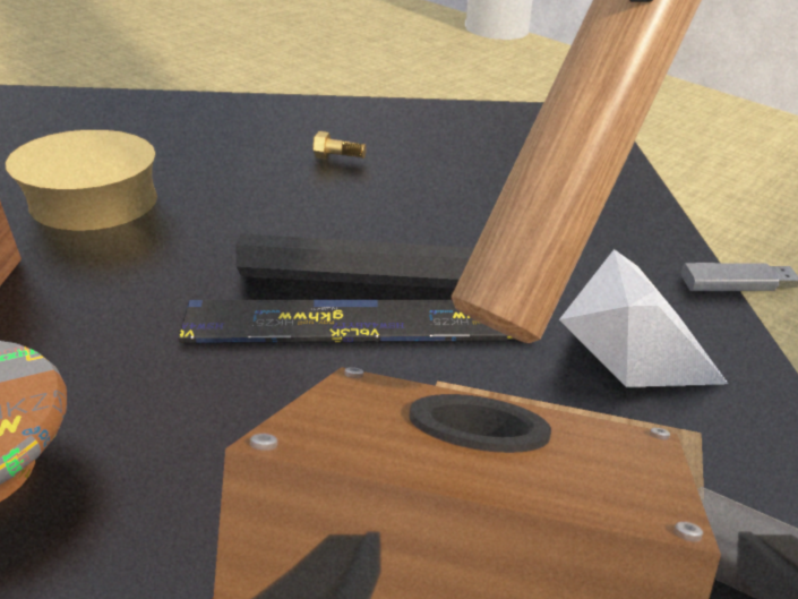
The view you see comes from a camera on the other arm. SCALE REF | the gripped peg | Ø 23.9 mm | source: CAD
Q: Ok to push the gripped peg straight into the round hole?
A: No. Tilt the gripped peg's tail end 16° to the left and 15° toward the viewer, pivoting on its tip. Move the gripped peg 1 mm to the right. Then push it straight in.
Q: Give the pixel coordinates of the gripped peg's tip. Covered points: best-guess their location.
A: (492, 325)
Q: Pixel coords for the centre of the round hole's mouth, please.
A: (481, 417)
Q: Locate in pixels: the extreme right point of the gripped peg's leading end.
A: (529, 343)
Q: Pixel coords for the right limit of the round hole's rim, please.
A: (530, 425)
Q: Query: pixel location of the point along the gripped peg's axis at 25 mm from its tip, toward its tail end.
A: (536, 233)
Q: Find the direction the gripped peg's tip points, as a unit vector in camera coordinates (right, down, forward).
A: [-0.43, 0.90, 0.00]
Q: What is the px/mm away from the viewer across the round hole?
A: 1.2
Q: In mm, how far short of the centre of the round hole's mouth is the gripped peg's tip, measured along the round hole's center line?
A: 23 mm
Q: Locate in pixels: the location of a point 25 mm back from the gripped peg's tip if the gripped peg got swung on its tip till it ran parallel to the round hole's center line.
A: (509, 222)
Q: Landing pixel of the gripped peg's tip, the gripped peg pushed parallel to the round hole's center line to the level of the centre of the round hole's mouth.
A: (476, 416)
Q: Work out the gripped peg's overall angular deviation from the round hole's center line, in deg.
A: 21
